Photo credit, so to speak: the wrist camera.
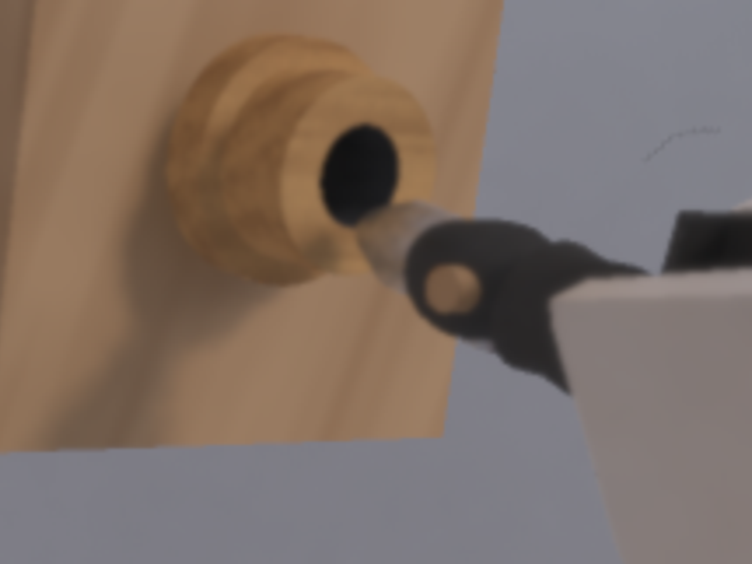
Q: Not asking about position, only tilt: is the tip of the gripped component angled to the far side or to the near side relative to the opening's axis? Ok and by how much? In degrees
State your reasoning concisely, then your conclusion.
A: If it were straight, the gripped component would be seen about 44° from end-on
It's seen about 49° from end-on
Its tail end leans 49 - 44 = 5° to the far side, so its tip points to the near side
Answer: 5° to the near side

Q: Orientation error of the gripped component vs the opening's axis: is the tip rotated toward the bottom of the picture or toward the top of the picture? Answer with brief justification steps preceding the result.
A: Tip at (372, 229)
10 mm back along its center line: (484, 278)
If it were straight, that would be at (482, 256)
The difference has a component of 21.6 px toward the bottom of the picture
At about 15.72 px/mm, that's 21.6 / 15.72 = 1.4 mm
Its tail end leans asin(1.4 / 10) = 8° that way, so its tip points toward the top of the picture
Answer: up
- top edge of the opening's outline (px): (372, 126)
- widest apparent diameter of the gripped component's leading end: 46 px
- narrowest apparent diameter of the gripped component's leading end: 30 px
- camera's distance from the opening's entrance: 15.2 cm
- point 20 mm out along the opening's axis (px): (587, 224)
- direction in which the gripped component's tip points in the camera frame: [-0.51, -0.31, 0.80]
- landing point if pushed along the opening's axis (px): (343, 222)
